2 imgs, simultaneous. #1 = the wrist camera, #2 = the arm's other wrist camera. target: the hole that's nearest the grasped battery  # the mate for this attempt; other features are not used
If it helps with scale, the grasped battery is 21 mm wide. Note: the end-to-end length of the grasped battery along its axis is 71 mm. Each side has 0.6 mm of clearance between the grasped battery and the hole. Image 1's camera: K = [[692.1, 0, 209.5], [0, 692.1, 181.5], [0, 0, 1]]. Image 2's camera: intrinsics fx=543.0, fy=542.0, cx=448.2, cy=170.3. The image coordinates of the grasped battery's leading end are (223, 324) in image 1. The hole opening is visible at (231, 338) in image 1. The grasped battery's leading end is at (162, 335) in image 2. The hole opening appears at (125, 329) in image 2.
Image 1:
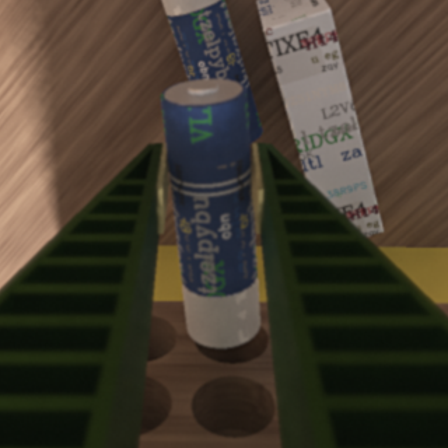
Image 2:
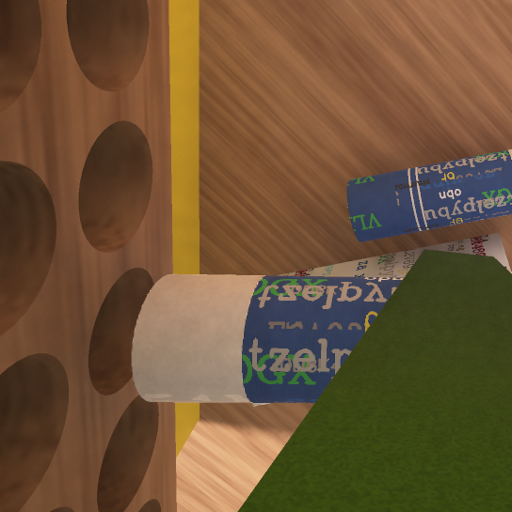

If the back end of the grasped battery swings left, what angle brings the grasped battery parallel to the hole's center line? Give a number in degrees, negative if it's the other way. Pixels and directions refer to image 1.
-5
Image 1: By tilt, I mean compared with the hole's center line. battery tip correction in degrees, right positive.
-5
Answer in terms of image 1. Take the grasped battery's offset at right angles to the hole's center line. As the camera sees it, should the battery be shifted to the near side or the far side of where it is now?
the far side
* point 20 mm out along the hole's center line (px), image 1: (232, 282)
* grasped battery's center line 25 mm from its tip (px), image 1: (217, 250)
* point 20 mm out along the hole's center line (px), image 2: (238, 338)
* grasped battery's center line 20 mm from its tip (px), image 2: (280, 337)
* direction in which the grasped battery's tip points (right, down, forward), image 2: [-1.00, -0.02, -0.04]
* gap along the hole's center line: 8.6 mm
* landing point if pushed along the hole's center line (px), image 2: (110, 331)
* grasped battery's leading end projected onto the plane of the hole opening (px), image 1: (223, 348)
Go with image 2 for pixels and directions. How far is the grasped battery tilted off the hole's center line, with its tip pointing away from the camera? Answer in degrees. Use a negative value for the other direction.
2
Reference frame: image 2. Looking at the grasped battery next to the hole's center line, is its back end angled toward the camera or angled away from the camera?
toward
